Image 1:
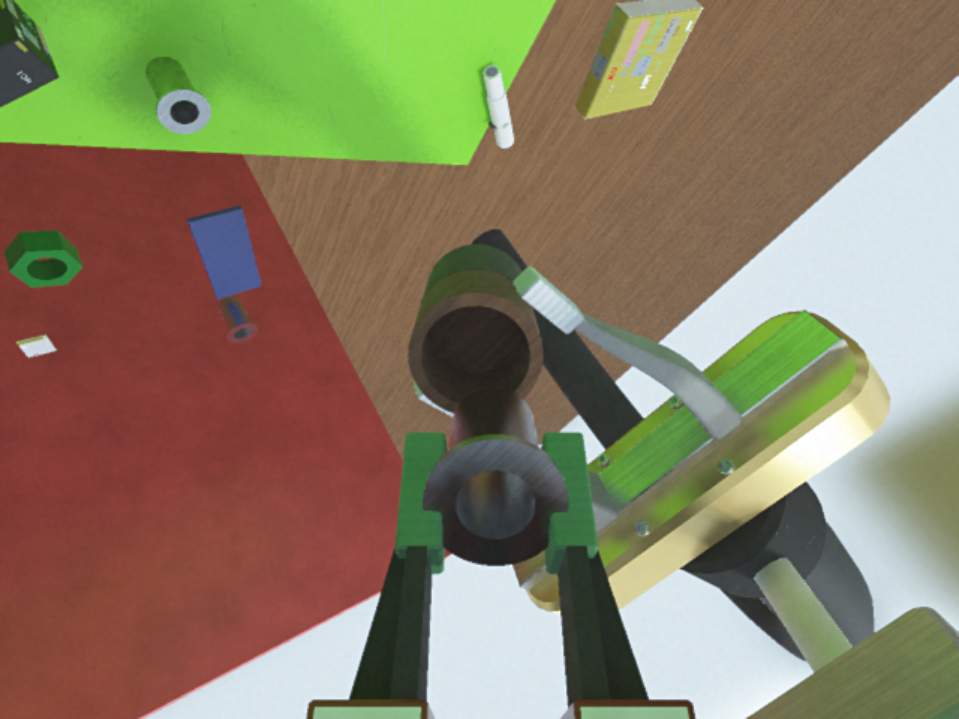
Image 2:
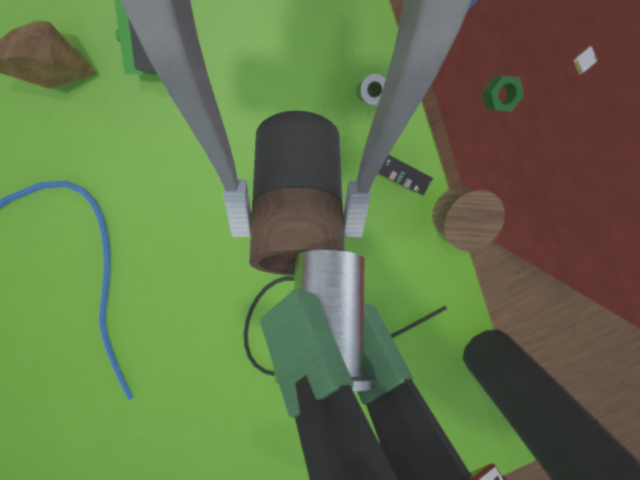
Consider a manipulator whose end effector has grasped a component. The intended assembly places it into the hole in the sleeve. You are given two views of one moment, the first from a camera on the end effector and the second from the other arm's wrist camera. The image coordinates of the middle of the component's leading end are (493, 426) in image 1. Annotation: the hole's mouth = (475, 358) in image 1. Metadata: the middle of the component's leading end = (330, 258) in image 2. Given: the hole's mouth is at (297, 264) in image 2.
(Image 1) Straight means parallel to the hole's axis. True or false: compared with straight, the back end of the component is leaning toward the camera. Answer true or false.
true
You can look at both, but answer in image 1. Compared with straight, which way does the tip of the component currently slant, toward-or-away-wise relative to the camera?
Away from the camera
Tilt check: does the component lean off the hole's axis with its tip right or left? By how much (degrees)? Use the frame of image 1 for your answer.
right, 0.4°
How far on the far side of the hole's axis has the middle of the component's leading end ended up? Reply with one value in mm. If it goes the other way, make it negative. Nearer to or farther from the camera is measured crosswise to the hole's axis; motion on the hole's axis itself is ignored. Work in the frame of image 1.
17
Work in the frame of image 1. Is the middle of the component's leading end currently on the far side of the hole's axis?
yes
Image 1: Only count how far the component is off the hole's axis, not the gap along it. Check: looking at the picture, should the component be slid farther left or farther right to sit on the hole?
Farther left
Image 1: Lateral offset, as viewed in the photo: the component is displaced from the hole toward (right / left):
Right
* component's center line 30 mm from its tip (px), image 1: (495, 496)
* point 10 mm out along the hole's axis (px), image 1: (475, 377)
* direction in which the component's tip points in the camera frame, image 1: [0.01, -0.32, 0.95]
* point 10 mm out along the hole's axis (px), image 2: (297, 295)
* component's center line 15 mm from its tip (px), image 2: (328, 312)
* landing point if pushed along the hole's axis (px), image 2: (330, 250)
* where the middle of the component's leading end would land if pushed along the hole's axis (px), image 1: (492, 421)
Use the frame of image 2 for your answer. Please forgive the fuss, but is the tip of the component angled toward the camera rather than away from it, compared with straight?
Yes
